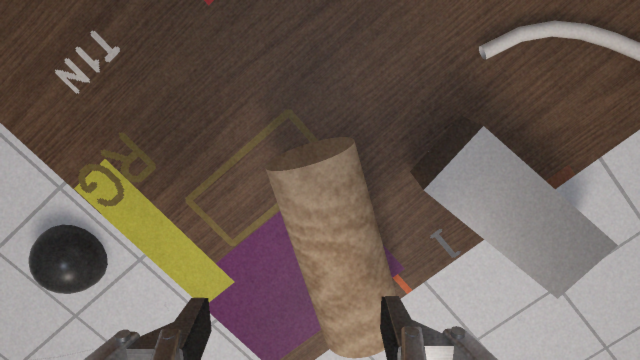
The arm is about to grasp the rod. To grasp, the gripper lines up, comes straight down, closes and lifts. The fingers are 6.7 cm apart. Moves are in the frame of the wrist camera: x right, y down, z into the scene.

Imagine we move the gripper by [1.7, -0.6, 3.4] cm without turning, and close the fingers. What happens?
It's held firmly, and lifts cleanly.

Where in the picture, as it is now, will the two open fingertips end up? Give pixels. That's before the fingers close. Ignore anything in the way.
[266, 279] and [406, 277]

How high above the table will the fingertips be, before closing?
1.6 cm

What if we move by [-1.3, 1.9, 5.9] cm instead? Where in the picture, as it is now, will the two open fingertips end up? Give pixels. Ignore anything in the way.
[215, 313] and [340, 311]

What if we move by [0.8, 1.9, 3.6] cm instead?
[247, 328] and [386, 327]

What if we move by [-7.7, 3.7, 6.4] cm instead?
[100, 344] and [222, 343]

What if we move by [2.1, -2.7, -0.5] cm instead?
[261, 248] and [437, 246]
